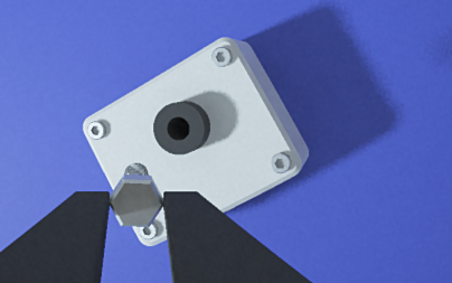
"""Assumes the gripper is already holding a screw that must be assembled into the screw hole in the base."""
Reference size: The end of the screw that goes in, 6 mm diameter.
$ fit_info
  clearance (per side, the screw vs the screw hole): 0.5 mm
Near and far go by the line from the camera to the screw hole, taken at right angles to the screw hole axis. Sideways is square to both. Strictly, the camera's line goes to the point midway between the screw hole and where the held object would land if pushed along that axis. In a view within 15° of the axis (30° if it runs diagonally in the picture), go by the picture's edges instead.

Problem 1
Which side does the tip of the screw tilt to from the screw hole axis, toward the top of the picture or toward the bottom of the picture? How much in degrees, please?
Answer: up, 8°
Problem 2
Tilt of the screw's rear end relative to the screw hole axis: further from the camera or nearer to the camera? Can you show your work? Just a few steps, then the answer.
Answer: Tip at (136, 174)
30 mm back along its center line: (136, 202)
If it were straight, that would be at (79, 197)
The difference has a component of 46.5 px nearer to the camera
At about 4.6 px/mm, that's 46.5 / 4.6 = 10.1 mm
Its rear end leans asin(10.1 / 30) = 20° that way, so its tip points further from the camera
Final answer: nearer
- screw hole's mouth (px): (178, 128)
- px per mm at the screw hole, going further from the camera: 3.3
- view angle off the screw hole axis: 18°
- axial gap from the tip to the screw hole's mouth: 32.4 mm
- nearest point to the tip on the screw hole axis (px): (137, 140)
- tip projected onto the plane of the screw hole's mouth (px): (177, 156)
